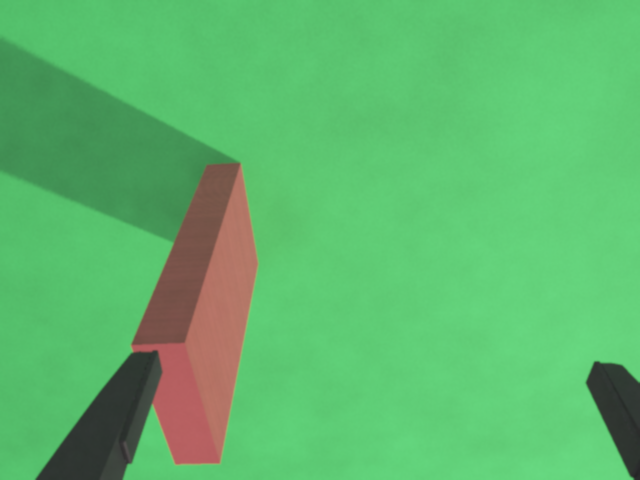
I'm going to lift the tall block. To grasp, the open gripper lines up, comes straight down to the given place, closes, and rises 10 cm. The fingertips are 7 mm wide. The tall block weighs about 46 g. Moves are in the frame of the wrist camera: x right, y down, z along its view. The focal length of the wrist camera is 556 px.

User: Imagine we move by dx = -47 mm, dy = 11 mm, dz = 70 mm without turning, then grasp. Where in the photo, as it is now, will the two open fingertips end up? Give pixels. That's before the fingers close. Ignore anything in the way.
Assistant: (78, 347) and (341, 353)

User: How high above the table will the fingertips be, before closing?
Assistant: 49 mm

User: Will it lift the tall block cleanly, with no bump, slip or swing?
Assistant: Yes

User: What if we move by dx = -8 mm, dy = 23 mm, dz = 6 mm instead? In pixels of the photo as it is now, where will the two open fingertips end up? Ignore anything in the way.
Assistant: (132, 461) and (537, 472)

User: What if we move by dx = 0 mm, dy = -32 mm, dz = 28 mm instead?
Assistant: (192, 210) and (534, 218)
